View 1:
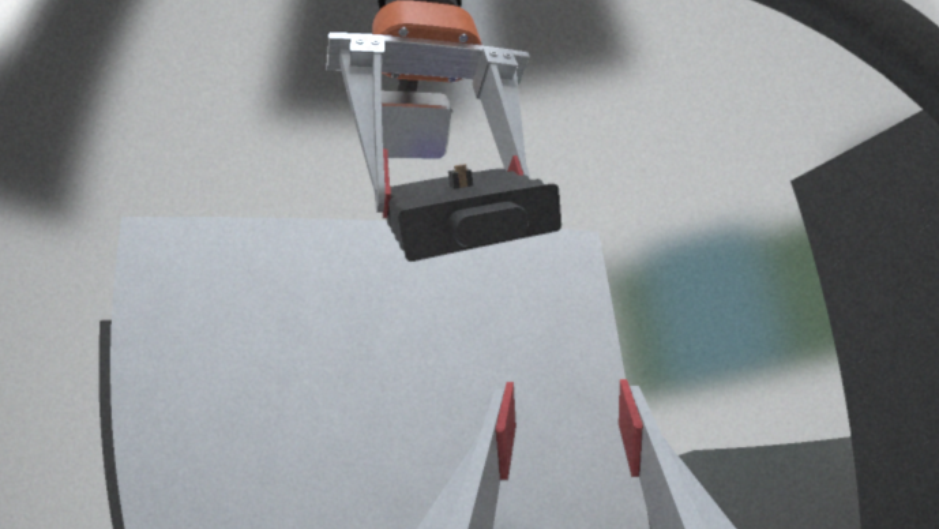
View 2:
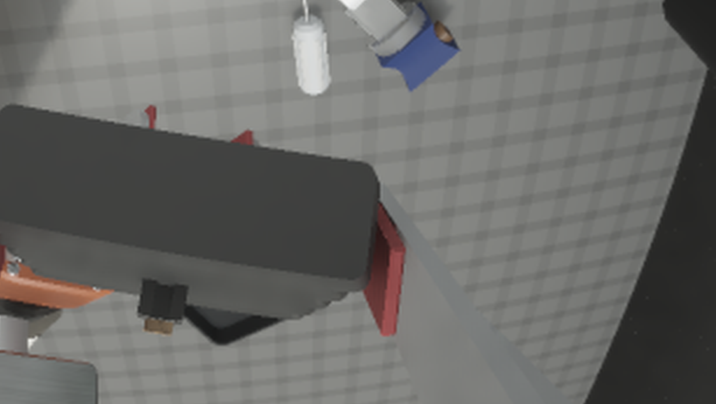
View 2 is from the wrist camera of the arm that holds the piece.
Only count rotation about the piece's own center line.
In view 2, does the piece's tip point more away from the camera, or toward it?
away
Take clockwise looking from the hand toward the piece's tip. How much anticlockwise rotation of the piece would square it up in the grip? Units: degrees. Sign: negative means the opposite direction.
+11.3
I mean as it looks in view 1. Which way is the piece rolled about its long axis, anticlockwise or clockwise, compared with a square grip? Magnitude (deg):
anticlockwise, 11.3°
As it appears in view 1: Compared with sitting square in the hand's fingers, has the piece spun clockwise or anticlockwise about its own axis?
anticlockwise
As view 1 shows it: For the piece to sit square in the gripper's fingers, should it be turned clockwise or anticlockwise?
clockwise
